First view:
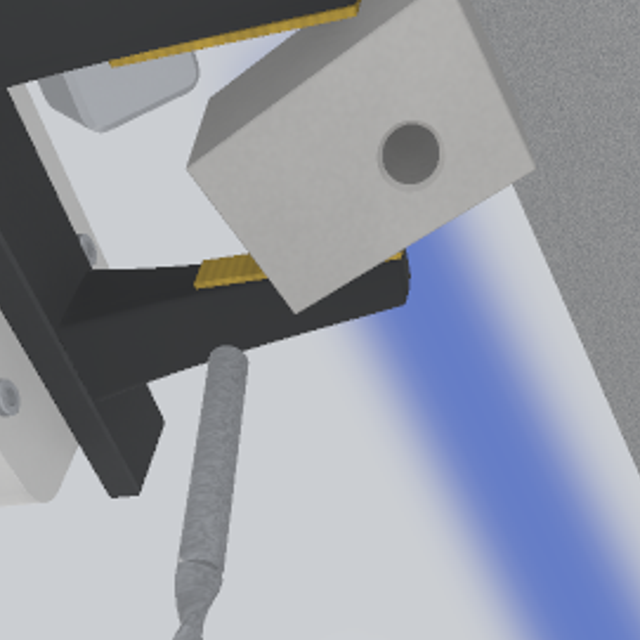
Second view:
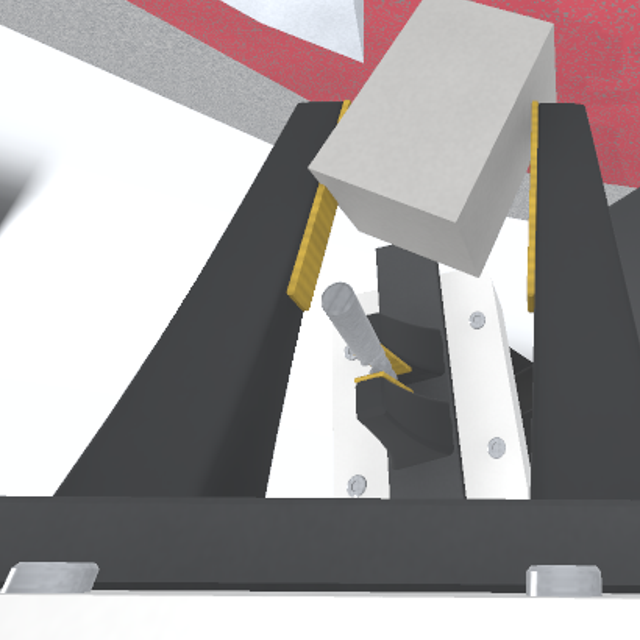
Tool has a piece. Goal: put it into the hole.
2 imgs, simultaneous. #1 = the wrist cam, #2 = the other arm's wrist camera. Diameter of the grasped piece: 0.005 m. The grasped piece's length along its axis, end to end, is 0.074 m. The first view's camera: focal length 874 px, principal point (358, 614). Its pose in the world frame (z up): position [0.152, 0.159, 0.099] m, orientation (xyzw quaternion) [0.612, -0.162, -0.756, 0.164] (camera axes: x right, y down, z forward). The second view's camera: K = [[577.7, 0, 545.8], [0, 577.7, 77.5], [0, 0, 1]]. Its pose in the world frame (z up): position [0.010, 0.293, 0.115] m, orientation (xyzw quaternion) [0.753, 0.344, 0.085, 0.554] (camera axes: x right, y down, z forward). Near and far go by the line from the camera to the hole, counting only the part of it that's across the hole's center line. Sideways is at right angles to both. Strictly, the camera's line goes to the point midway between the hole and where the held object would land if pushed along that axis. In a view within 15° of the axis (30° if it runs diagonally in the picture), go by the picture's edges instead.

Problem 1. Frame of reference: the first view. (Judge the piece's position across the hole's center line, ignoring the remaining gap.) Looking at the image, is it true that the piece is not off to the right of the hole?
Yes
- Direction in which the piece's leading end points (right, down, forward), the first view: [0.01, -0.84, 0.55]
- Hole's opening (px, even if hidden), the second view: (468, 134)
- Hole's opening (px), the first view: (411, 157)
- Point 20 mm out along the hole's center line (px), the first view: (417, 243)
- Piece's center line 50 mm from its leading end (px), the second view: (378, 367)
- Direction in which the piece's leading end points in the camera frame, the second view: [0.10, -0.61, -0.79]
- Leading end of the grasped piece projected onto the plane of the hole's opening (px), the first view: (231, 346)
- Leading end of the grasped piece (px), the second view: (336, 297)
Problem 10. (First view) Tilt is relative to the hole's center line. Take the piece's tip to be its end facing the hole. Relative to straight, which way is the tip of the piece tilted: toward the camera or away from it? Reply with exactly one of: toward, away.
toward
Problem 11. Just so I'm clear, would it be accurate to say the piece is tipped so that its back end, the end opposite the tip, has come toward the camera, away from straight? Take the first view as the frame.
No
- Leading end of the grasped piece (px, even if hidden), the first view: (229, 358)
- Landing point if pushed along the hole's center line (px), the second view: (330, 291)
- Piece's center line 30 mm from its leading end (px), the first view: (203, 546)
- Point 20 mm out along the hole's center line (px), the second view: (482, 184)
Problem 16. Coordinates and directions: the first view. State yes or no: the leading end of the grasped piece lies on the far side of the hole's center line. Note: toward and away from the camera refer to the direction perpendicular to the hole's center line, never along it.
Yes
